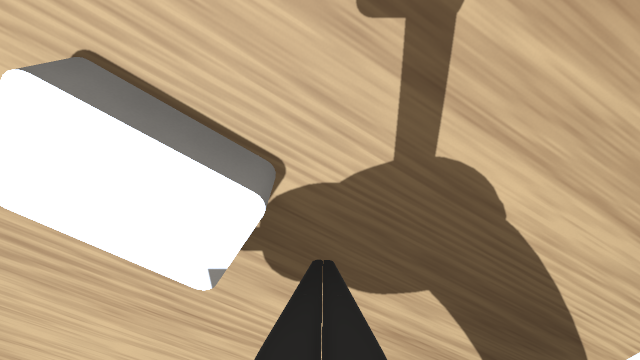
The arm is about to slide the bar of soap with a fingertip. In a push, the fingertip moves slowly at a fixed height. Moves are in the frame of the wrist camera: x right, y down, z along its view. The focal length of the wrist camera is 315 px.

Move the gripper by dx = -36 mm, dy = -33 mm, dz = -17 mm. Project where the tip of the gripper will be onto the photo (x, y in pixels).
(228, 187)

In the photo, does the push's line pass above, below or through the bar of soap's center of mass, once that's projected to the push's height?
Above it

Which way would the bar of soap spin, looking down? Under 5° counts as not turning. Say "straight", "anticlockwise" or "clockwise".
anticlockwise
